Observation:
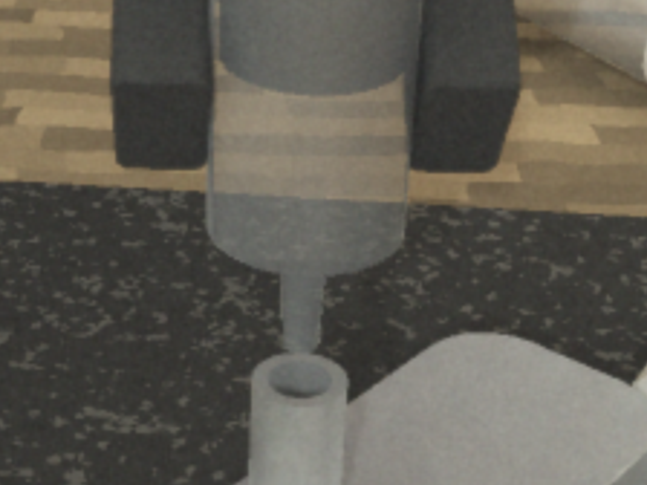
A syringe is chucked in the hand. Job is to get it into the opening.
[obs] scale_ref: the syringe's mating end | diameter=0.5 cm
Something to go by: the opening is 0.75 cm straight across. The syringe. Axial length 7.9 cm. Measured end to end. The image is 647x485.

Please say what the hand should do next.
It's lined up and straight, so push it straight in.

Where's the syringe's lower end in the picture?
(300, 344)

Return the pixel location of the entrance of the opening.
(299, 379)

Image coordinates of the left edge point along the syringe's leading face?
(282, 343)

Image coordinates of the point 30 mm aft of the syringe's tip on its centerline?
(311, 103)

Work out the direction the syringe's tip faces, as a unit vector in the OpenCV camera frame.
[-0.04, 0.87, 0.50]

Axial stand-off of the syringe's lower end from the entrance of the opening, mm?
5 mm

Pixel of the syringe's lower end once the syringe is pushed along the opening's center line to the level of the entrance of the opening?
(298, 382)

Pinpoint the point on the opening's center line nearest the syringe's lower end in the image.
(301, 340)
